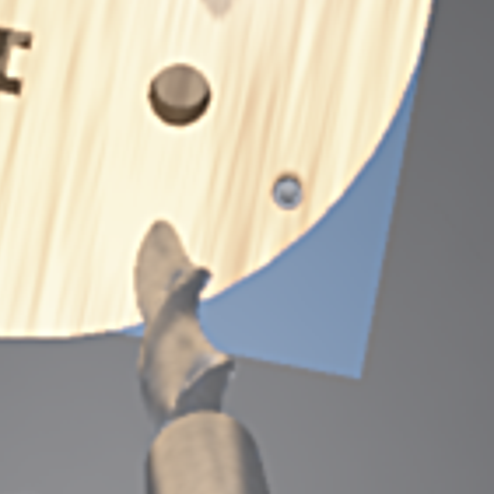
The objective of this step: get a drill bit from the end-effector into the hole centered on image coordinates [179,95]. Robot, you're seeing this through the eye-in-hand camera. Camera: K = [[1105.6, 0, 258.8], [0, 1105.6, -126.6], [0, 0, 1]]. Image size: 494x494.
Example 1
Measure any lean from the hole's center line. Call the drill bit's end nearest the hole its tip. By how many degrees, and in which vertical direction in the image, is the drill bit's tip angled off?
4° up
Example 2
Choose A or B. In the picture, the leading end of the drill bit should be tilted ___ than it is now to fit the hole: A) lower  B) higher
A
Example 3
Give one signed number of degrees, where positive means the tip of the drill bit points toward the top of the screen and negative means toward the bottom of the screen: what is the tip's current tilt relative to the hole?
4
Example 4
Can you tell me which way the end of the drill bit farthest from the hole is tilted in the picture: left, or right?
Right
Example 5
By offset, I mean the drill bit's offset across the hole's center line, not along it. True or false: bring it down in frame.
False
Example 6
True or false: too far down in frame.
True
